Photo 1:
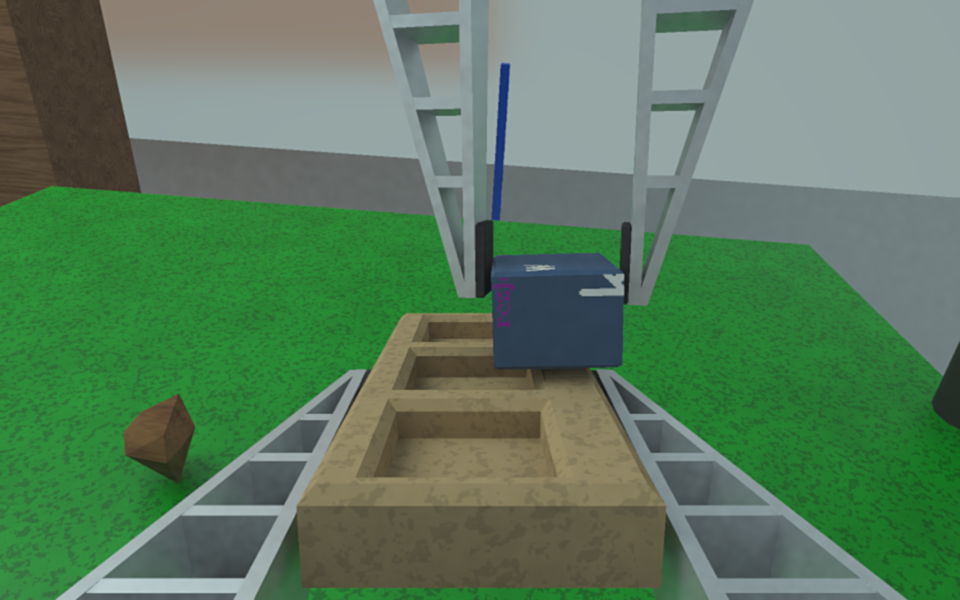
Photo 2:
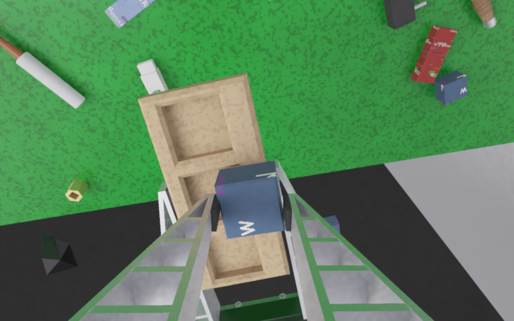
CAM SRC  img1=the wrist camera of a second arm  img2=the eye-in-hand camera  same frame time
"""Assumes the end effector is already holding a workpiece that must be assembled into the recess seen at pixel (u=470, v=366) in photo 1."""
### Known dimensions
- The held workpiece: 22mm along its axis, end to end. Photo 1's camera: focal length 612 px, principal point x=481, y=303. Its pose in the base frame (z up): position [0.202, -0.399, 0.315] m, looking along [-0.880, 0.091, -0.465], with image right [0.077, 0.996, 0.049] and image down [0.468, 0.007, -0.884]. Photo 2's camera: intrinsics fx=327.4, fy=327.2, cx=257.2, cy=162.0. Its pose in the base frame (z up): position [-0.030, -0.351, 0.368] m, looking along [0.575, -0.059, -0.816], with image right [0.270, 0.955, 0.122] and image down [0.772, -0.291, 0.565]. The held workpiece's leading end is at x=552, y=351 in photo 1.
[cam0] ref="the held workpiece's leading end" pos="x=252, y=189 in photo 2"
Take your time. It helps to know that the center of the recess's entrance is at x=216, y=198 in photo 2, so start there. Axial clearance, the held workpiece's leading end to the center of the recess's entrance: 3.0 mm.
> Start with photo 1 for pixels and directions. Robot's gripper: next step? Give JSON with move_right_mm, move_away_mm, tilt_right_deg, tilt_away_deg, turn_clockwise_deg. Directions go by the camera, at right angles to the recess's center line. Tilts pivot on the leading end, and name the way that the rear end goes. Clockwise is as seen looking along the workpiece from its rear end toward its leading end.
{"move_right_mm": -19.8, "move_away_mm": -3.3, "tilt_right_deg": 2, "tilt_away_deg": 0, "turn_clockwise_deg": -2}
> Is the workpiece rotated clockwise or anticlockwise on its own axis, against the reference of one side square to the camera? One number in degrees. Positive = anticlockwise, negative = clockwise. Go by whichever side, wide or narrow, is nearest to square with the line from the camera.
4.5
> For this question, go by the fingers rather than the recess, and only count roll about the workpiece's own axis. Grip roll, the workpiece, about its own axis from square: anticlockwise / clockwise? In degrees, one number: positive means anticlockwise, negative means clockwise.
10.6
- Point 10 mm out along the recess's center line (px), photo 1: x=470, y=325
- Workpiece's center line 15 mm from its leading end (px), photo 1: x=552, y=291
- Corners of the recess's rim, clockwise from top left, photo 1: x=416, y=348, x=527, y=348, x=537, y=386, x=402, y=386
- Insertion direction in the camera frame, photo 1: [0.00, 0.98, 0.21]
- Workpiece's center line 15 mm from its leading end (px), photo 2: x=251, y=202
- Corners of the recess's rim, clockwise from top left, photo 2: x=182, y=179, x=237, y=167, x=249, y=216, x=197, y=226
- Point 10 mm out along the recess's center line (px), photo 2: x=214, y=206
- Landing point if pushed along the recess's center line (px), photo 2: x=252, y=187
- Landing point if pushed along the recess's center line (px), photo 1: x=552, y=363
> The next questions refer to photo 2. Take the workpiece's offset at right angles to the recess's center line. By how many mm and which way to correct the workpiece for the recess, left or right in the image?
18.0 mm left
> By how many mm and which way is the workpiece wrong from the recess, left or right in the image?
18.0 mm right
